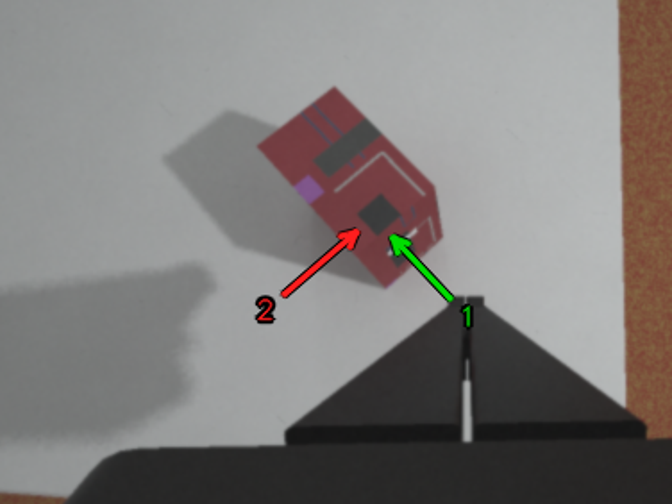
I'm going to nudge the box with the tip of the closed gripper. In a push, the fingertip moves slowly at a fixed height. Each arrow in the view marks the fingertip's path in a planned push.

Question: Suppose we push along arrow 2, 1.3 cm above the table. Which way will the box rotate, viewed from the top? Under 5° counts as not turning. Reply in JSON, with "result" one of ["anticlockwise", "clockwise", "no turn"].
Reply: {"result": "no turn"}
